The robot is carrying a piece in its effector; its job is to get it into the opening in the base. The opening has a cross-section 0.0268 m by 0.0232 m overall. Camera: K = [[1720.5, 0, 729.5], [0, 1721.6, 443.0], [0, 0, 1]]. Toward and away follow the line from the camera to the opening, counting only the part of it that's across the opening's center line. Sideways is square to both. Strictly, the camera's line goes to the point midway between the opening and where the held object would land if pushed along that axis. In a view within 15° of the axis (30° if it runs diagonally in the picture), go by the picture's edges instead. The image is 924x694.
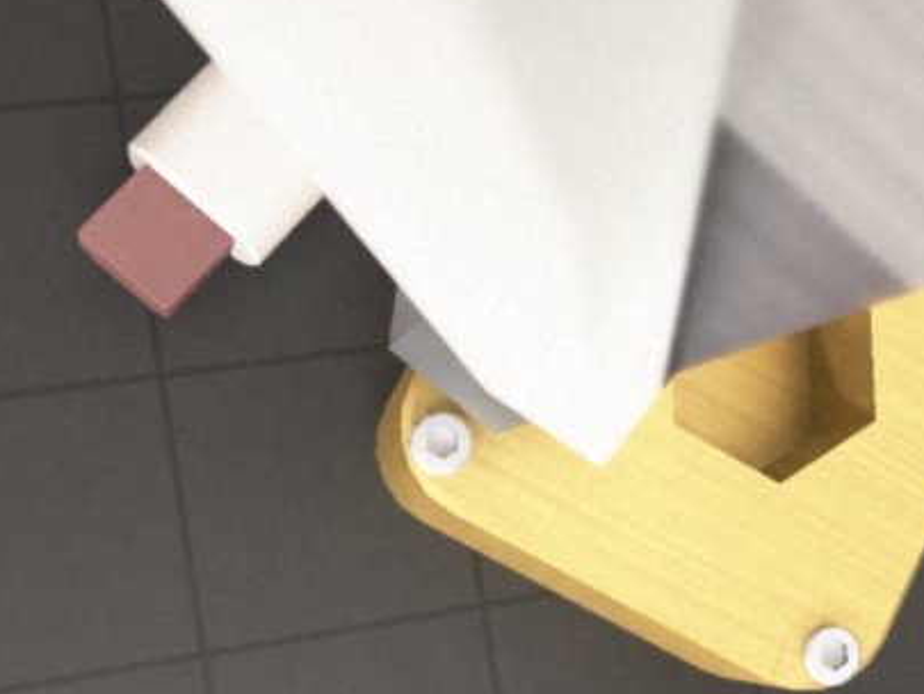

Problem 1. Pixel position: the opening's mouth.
(774, 361)
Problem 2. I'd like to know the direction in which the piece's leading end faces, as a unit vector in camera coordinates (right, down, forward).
[-0.32, 0.06, 0.95]
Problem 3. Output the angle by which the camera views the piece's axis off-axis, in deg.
14°
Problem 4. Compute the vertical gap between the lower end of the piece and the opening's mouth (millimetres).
12.4 mm
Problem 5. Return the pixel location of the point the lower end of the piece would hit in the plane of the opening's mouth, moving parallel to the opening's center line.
(493, 321)
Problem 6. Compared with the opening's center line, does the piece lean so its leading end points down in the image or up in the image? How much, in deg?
up, 2°
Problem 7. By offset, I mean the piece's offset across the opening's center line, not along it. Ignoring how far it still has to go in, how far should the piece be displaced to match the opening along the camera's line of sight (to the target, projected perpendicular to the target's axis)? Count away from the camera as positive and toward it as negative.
+24.9 mm
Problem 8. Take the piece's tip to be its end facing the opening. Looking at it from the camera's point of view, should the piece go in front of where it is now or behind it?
behind
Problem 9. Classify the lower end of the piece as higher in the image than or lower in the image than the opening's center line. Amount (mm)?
higher, 18.1 mm
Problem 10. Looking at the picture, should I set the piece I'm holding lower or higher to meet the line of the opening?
lower
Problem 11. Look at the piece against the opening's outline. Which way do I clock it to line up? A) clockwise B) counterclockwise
B
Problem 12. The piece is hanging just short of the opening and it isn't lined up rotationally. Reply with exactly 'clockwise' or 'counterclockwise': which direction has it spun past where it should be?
clockwise
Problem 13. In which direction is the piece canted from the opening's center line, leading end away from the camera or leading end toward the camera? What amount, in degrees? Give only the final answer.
toward, 1°
